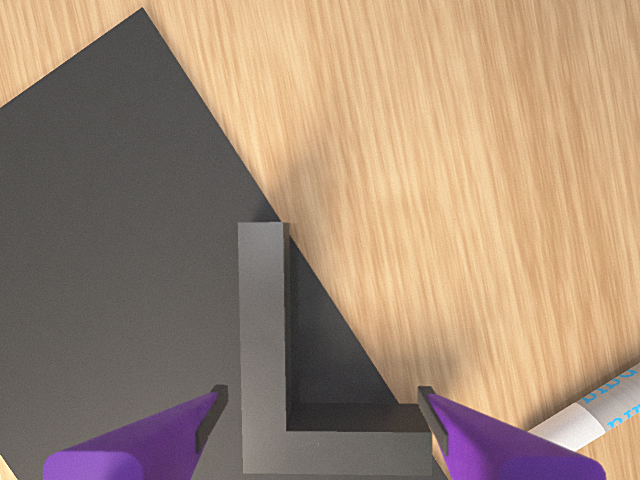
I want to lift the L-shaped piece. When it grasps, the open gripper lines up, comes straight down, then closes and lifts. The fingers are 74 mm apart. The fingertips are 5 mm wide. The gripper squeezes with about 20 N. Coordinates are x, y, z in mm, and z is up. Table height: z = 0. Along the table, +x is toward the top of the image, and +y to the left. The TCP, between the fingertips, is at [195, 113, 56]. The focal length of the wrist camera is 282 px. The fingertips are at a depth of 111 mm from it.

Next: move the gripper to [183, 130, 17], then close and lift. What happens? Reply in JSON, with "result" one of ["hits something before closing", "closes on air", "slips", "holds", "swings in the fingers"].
{"result": "holds"}

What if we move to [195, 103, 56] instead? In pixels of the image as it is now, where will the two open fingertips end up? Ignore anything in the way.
[252, 393] and [441, 394]

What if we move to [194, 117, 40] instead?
[230, 373] and [395, 374]
